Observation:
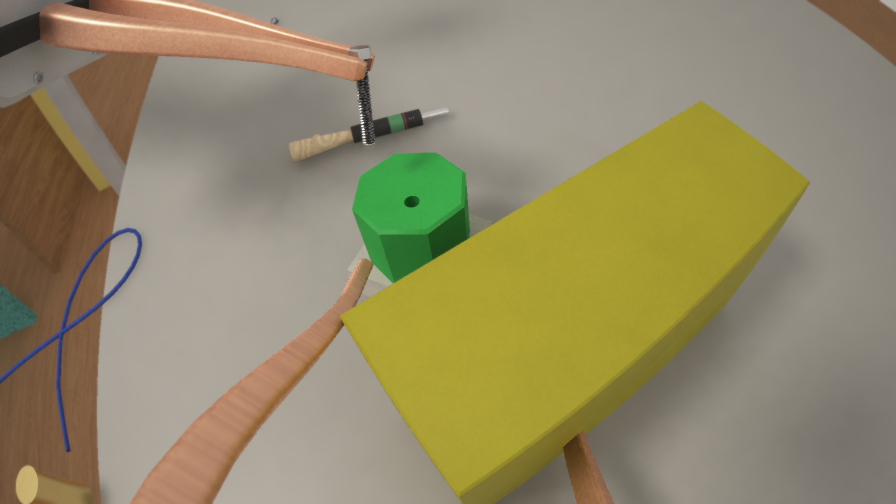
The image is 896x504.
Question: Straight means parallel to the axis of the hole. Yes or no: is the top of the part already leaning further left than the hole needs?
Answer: no
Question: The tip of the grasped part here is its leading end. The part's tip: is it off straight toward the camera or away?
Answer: Toward, by 15.9°.
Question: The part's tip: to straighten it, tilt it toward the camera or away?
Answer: Away, by 15.9°.
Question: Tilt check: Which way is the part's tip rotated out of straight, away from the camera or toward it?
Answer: The tip is rotated 15.9° toward the camera.
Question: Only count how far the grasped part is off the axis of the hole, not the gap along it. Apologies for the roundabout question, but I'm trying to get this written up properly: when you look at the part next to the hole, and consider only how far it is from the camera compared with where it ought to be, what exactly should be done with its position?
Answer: Move it closer to the camera
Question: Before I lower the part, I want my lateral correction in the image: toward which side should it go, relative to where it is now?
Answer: The right.
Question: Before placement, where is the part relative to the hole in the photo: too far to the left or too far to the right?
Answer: It's too far to the left.
